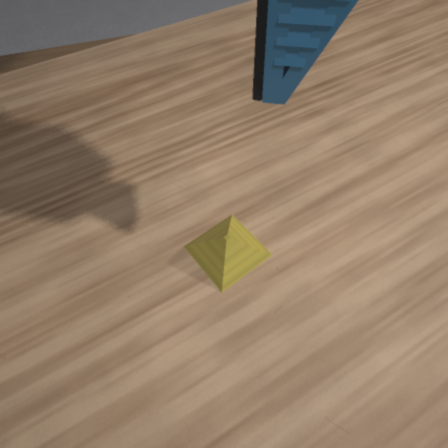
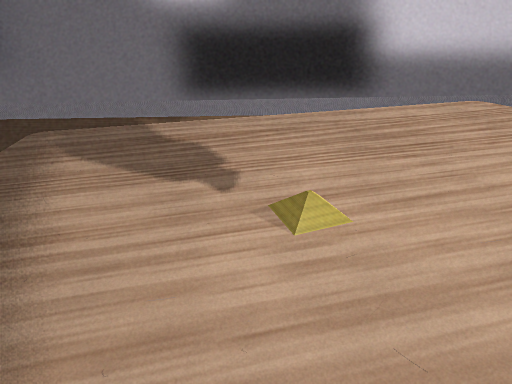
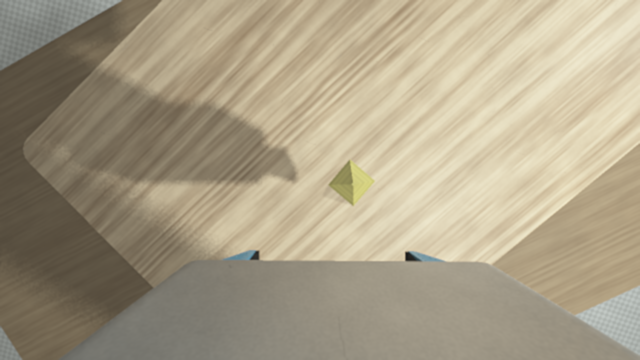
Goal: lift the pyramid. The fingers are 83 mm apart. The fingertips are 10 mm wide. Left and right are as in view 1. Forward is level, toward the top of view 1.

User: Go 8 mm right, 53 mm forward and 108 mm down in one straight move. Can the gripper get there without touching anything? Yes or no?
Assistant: Yes
